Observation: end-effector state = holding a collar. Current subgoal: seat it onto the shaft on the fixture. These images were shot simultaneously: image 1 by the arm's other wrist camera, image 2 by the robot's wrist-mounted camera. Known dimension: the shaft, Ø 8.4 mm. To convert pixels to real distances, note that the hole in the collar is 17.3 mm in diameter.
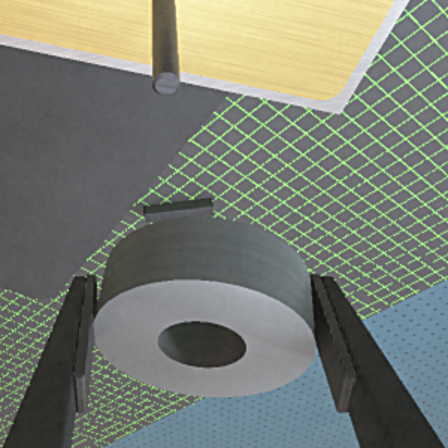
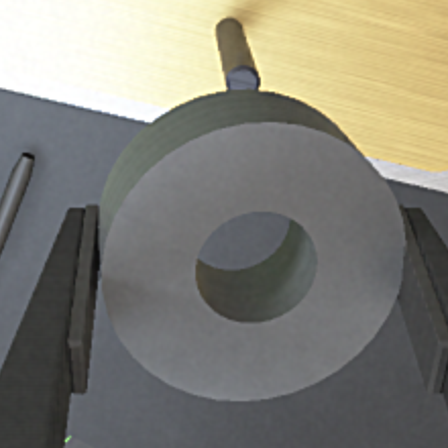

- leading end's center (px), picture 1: (205, 282)
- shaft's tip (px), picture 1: (166, 85)
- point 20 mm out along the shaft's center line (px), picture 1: (167, 130)
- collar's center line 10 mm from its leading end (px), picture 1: (203, 324)
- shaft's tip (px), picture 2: (243, 83)
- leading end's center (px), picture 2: (236, 220)
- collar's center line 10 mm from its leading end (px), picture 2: (249, 251)
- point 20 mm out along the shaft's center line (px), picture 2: (251, 111)
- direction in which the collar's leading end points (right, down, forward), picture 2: [-0.12, -0.26, 0.96]
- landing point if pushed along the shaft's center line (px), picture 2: (214, 84)
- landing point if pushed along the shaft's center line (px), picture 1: (189, 84)
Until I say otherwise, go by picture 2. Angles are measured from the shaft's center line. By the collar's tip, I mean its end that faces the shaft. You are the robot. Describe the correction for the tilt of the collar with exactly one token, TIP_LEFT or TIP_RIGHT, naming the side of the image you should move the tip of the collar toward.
TIP_RIGHT
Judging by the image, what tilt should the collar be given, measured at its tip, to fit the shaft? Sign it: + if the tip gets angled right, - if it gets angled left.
7°
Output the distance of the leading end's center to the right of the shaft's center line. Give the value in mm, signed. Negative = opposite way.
-7
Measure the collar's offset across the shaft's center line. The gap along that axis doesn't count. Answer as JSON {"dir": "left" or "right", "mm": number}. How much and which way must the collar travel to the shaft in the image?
{"dir": "right", "mm": 7}
